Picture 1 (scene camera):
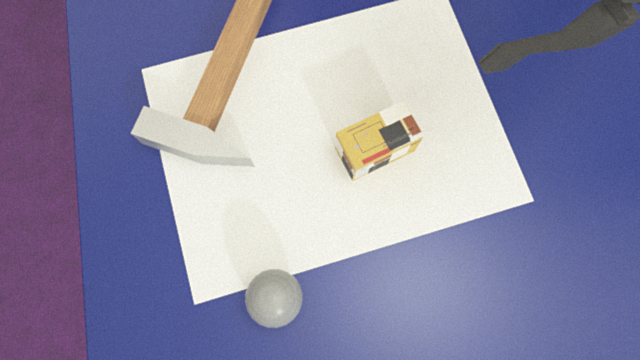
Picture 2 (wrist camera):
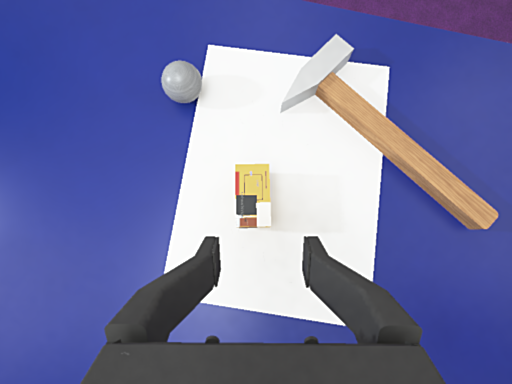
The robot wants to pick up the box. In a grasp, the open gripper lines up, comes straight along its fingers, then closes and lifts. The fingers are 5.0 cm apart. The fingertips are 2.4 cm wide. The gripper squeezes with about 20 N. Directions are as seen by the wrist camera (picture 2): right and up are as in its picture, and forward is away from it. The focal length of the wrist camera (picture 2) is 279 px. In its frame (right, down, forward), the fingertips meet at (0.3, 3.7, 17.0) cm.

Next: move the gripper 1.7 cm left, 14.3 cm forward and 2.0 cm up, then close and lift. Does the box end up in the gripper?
No.

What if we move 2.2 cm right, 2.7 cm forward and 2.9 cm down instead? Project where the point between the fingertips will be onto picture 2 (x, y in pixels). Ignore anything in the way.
(292, 286)

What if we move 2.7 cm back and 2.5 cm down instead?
(262, 313)

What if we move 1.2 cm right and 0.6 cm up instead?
(281, 243)

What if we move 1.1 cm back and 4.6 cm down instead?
(261, 337)
